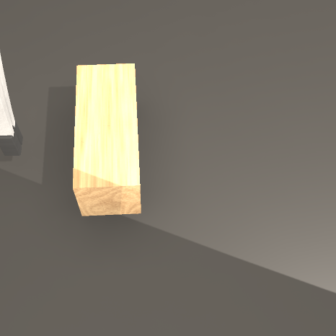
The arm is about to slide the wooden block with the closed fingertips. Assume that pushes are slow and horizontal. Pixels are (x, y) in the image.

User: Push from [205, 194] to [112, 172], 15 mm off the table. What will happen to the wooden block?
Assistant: It slides, and turns clockwise by about 25° (seen from above).
